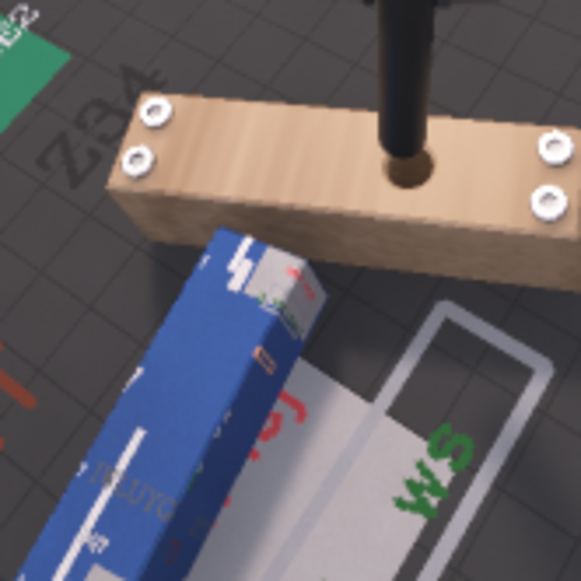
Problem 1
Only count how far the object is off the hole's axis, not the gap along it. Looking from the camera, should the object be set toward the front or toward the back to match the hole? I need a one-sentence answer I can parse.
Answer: It should be set toward the back.
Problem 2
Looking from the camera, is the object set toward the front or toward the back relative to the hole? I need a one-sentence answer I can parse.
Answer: It is set toward the front.
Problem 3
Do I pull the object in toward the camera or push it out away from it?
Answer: Push it out away from the camera, 6 mm.
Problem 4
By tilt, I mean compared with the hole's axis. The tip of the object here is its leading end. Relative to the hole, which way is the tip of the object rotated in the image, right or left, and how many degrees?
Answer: Left, 10.1 degrees
